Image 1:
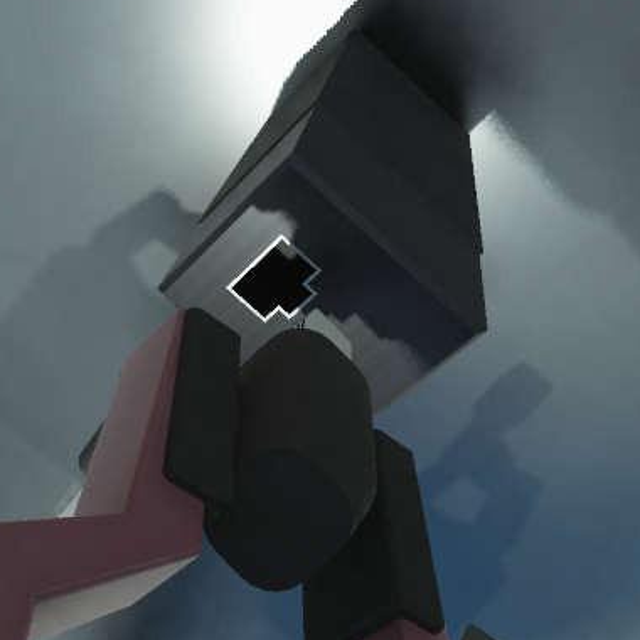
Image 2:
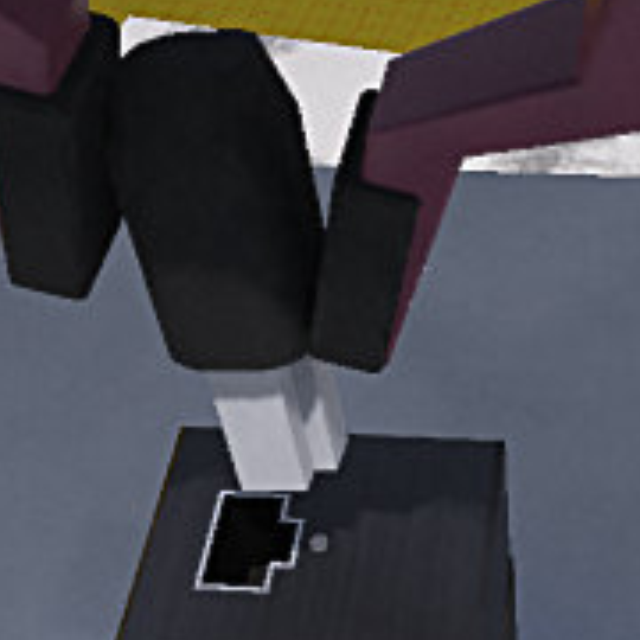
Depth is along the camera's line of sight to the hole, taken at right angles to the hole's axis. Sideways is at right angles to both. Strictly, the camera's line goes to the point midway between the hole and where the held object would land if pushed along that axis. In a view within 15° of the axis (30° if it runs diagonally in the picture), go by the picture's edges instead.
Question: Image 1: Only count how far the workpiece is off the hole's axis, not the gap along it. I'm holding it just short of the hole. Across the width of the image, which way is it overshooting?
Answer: To the right.
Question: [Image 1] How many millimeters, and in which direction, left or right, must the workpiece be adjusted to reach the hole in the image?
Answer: 7 mm, left
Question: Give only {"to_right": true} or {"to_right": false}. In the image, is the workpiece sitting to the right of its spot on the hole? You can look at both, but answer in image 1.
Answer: {"to_right": true}
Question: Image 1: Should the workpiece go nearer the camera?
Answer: Yes
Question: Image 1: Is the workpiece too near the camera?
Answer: No
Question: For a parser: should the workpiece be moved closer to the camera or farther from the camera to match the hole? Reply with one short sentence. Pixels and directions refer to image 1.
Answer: It should be moved closer to the camera.
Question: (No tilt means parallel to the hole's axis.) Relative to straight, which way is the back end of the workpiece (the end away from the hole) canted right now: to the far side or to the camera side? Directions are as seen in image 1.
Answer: Camera side
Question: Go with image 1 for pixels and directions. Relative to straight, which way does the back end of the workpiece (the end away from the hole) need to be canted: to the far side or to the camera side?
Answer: Far side
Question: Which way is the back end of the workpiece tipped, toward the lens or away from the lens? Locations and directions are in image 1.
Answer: Toward the lens
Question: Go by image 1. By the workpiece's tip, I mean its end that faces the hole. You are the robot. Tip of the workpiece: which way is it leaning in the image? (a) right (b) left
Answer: b
